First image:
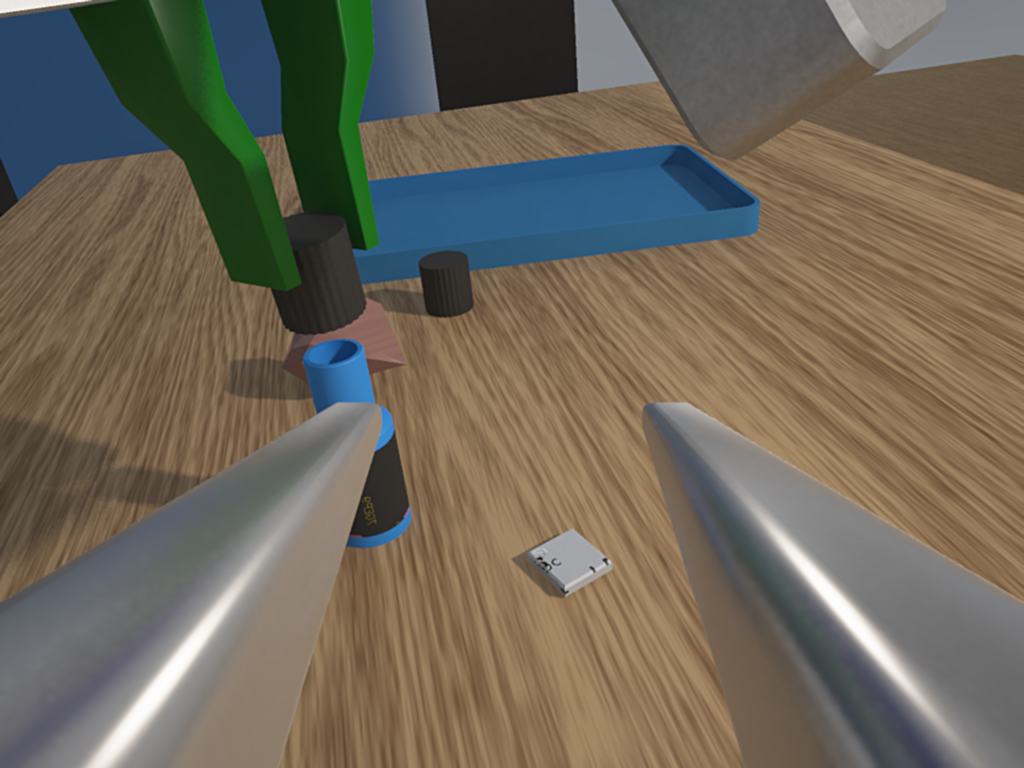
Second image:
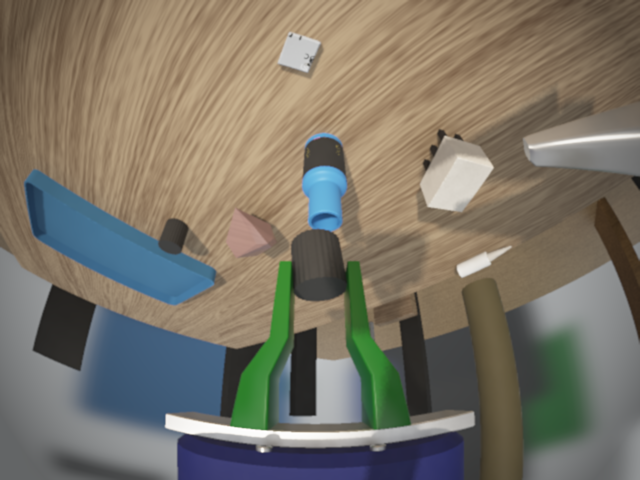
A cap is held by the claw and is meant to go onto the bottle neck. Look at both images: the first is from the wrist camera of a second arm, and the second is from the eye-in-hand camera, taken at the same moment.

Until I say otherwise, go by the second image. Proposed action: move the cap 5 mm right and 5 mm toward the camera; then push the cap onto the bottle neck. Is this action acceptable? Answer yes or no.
No. Swing the cap's back end 6° left and 2° away from the camera, pivoting on its leading end. Then make that move, and slide it straight on.
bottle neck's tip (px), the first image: (333, 352)
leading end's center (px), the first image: (324, 311)
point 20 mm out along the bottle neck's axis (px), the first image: (316, 280)
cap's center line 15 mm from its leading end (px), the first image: (309, 260)
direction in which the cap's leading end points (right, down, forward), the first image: [0.12, 0.80, 0.59]
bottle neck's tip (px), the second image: (325, 222)
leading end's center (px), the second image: (315, 244)
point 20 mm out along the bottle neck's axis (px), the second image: (325, 260)
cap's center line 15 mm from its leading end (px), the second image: (318, 272)
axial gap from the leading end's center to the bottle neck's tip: 9 mm
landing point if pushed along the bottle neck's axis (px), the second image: (315, 229)
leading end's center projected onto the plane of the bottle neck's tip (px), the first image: (331, 340)
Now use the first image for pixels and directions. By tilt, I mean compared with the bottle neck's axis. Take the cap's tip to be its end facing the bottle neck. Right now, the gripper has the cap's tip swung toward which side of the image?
Right
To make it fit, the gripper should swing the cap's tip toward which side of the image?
Left
